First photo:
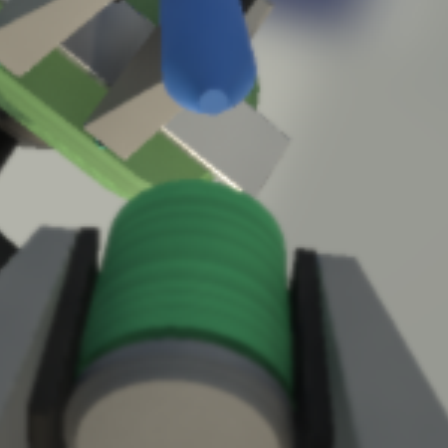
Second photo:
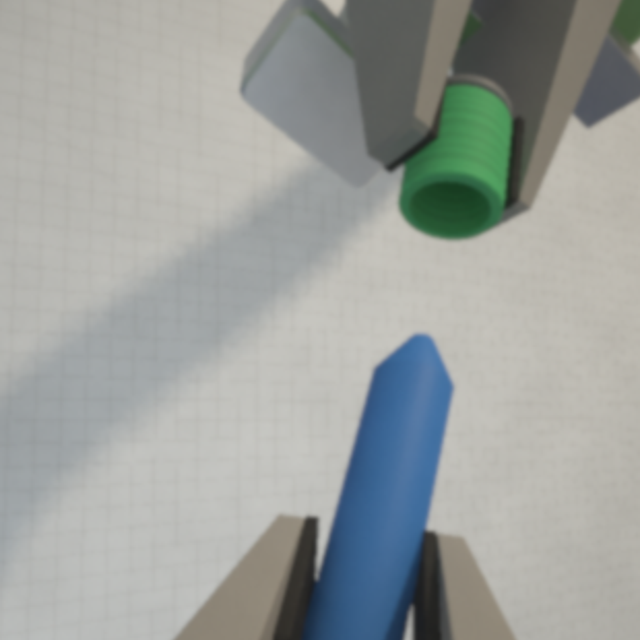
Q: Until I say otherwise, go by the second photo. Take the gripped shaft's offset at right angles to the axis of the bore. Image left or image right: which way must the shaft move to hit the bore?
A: Image right

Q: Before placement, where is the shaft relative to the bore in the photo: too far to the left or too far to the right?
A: It's too far to the left.

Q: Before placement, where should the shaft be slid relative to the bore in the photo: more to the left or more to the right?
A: It should be slid more to the right.

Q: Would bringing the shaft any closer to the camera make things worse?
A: No

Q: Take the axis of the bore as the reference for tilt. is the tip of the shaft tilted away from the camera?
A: yes

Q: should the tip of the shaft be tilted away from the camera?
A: no

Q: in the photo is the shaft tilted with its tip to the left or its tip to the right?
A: right

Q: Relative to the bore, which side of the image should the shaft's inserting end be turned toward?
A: Left

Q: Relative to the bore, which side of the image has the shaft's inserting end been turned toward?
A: Right
